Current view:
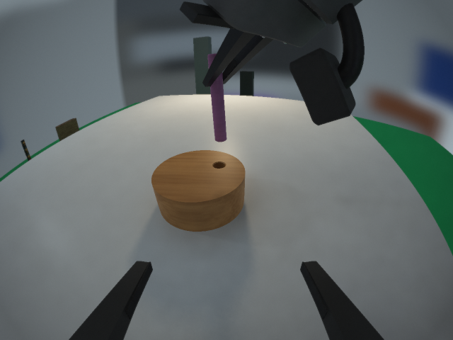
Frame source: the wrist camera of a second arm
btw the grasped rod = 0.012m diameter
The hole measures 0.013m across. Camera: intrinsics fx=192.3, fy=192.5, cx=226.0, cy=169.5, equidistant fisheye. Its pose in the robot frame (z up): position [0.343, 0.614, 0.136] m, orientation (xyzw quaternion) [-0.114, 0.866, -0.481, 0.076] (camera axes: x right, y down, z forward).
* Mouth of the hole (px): [219, 164]
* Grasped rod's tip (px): [220, 139]
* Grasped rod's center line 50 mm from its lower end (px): [217, 90]
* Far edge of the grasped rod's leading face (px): [220, 137]
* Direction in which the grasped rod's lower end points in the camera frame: [0.06, 0.85, 0.53]
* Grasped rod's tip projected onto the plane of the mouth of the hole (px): [221, 163]
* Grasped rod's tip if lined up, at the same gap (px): [218, 141]
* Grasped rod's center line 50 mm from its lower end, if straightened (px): [219, 90]
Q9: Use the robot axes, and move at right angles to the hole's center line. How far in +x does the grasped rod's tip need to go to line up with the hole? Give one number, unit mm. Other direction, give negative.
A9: 1.6
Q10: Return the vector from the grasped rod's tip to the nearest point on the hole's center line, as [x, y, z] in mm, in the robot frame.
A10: [1.6, 4.3, 0.0]
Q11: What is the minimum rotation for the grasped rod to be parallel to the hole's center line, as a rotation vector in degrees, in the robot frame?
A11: [1, -2, 0]
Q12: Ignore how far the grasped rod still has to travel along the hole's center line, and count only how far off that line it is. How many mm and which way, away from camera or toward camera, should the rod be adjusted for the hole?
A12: 3.6 mm toward the camera.
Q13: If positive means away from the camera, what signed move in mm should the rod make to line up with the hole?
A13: -3.6 mm
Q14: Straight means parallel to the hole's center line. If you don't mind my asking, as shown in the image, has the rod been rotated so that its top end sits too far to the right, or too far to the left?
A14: Its top end sits 2° too far to the left.
